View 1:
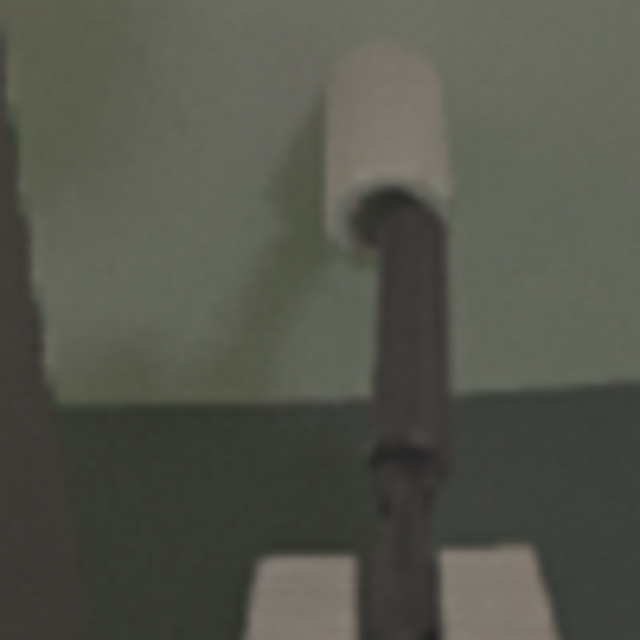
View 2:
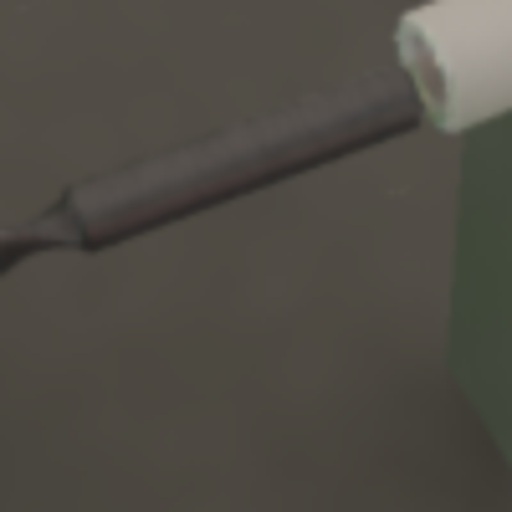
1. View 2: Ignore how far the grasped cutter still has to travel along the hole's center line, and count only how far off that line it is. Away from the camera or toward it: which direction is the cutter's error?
Toward the camera.
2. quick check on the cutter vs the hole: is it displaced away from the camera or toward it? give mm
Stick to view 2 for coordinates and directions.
toward the camera, 1.8 mm
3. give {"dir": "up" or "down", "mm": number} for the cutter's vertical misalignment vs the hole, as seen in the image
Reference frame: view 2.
{"dir": "down", "mm": 1.1}
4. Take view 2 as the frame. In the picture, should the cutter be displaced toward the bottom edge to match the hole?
No
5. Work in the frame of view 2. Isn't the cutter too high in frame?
No
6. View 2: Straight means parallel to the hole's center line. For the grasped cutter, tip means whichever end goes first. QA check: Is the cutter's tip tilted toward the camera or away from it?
The tip is tilted 2.8° toward the camera.
